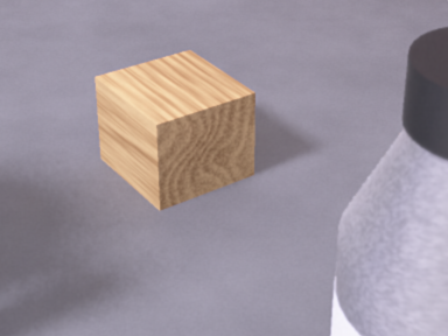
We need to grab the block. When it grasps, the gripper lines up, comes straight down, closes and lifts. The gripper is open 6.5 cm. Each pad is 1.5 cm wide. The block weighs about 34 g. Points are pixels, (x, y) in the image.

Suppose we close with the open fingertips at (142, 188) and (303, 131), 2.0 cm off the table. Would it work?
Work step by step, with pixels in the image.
Way in: clear.
Between the pads: nothing. They close 0.4 cm to the side of it.
Answer: No
